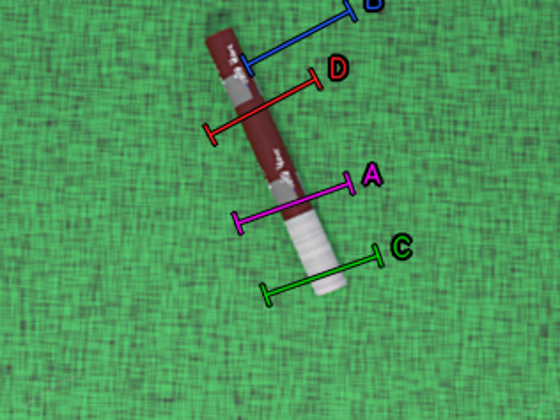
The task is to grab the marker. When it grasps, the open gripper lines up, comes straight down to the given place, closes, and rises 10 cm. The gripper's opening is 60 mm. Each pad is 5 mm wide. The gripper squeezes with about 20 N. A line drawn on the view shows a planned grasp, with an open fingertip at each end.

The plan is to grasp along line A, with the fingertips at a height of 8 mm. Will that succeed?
Yes
